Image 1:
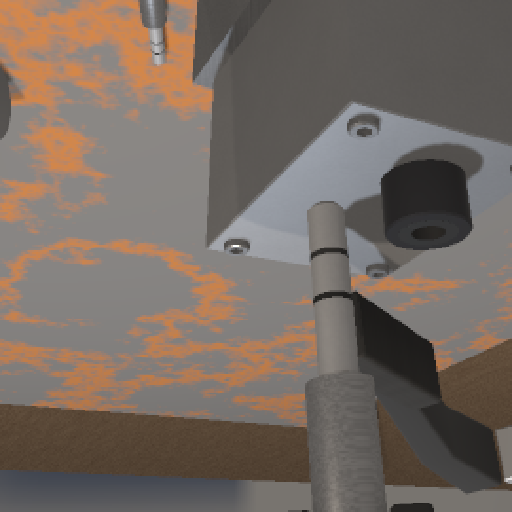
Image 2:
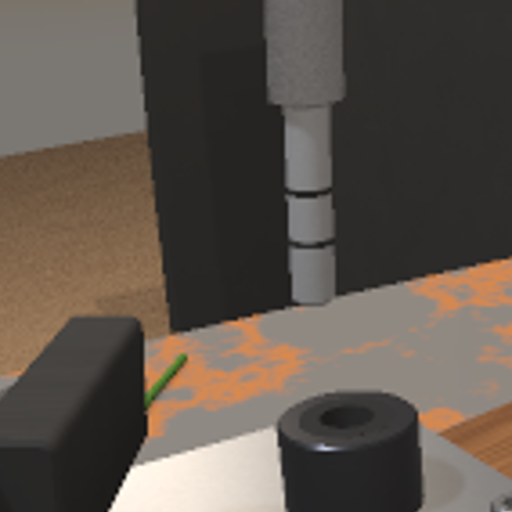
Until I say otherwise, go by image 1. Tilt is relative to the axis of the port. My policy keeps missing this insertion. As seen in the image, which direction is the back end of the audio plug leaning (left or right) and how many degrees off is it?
Right, 2 degrees
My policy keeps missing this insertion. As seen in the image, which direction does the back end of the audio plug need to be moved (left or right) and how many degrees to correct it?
Left, 2 degrees
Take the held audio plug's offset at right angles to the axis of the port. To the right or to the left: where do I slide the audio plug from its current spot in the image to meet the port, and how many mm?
To the right, 19 mm
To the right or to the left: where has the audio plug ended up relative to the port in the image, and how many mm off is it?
To the left, 19 mm
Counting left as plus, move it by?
-19 mm
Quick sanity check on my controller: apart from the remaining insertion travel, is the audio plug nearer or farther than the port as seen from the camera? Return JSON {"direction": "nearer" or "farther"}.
{"direction": "nearer"}
